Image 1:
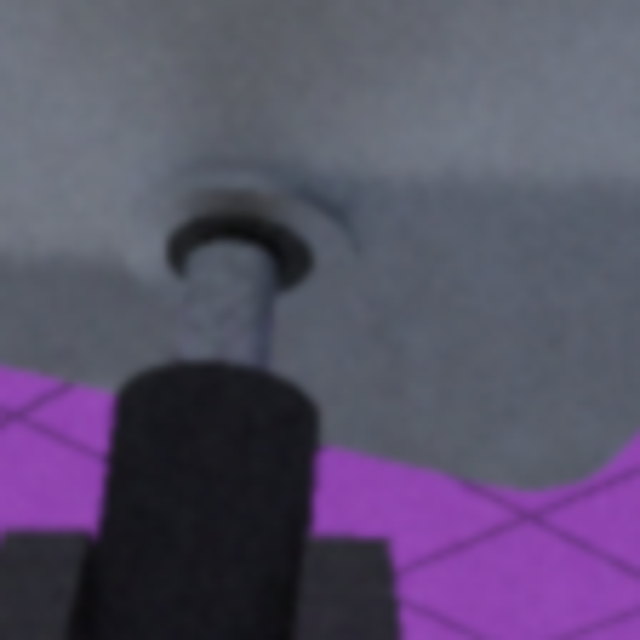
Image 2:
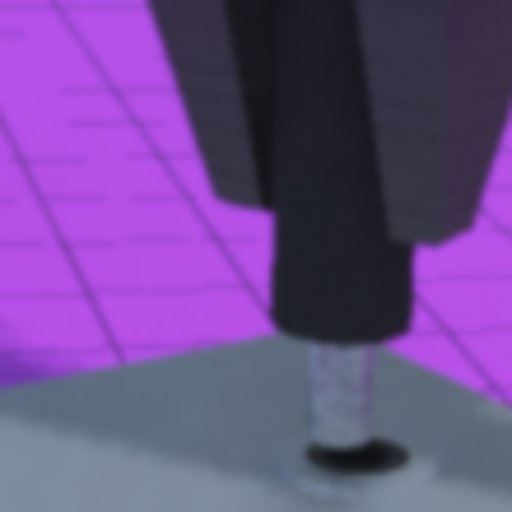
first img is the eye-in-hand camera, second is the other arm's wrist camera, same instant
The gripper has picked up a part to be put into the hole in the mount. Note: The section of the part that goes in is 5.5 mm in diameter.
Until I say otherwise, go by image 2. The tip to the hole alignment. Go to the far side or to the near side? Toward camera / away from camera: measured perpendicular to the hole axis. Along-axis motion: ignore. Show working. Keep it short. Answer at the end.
Image 2: tip at [339, 442], hole at [357, 455]
Image 1: tip at [233, 257], hole at [239, 256]
Let g be the gap along the axis, d the offset away from image 2's camera, and s the offset to the right in image 2
s ≈ -1.6 mm
In image 2 it looks 1.0 mm out along the axis: 0.92 g + 0.38 d = 1.0
In image 1 it looks -0.3 mm across the axis (right is positive): 0.6 d - 0.8 s = -0.3
Solving: g = 2.2 mm, d = -2.6 mm
Answer: Far side
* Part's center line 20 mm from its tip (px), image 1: [203, 552]
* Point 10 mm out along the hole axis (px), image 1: [225, 394]
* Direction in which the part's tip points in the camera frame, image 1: [0.01, -0.85, 0.53]
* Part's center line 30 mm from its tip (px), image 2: [346, 98]
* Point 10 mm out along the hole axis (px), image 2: [360, 348]
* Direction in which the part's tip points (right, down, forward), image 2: [-0.08, 0.89, 0.45]
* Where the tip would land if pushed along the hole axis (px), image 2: [338, 466]
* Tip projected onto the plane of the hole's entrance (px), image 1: [236, 226]
